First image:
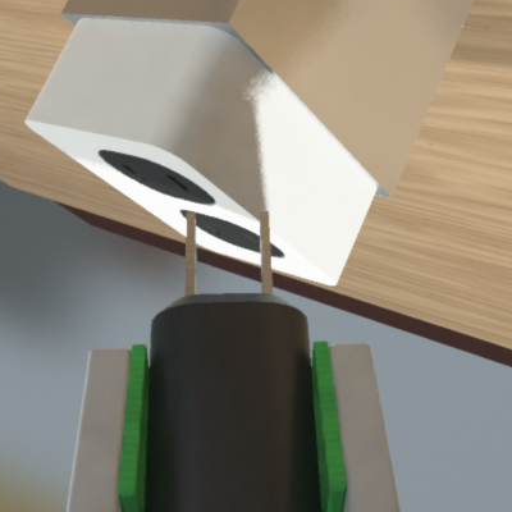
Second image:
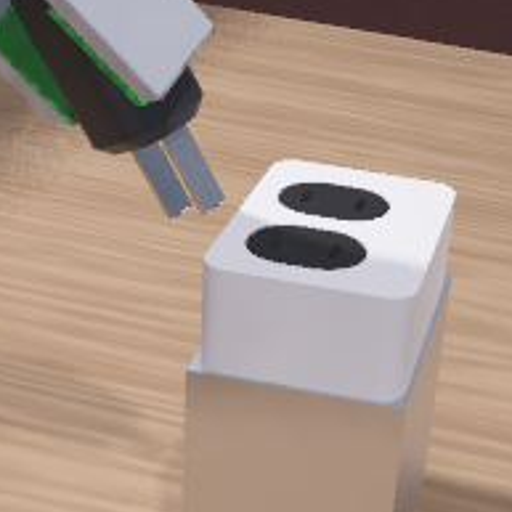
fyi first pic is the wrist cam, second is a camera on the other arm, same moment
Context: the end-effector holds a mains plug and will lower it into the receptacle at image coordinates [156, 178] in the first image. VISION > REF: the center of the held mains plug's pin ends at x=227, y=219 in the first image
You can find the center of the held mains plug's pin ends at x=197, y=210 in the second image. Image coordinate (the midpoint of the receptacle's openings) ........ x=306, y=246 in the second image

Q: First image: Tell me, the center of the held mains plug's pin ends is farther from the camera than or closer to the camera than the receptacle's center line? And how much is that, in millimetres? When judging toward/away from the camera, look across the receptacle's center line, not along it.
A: closer, 18.3 mm

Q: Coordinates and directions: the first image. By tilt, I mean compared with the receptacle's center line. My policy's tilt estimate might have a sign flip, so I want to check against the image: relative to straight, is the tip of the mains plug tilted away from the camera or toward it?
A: The tip is tilted away from the camera.

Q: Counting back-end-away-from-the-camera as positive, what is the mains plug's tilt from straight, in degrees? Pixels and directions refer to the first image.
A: -24 degrees

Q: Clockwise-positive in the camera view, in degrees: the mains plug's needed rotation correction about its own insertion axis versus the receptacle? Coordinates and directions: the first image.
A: -32°

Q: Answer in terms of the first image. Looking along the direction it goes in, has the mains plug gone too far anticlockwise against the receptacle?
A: No

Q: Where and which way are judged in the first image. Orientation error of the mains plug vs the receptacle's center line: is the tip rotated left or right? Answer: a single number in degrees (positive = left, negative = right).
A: 21

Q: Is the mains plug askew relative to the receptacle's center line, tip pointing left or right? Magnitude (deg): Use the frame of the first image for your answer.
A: left, 21°

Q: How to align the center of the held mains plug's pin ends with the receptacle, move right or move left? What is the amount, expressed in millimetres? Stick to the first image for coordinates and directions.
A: left, 15.2 mm

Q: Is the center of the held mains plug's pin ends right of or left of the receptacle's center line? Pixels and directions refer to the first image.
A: right
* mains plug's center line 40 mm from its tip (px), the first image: x=231, y=446
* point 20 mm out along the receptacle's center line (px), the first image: x=111, y=270
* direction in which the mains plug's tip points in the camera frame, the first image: [-0.02, -0.84, 0.54]
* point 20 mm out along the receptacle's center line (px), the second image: x=313, y=157
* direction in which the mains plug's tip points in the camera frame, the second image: [0.44, 0.82, 0.36]
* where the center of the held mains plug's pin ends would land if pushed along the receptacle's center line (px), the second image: x=196, y=232
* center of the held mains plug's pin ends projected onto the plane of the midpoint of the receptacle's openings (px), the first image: x=239, y=194

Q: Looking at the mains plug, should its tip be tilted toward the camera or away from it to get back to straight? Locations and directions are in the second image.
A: away
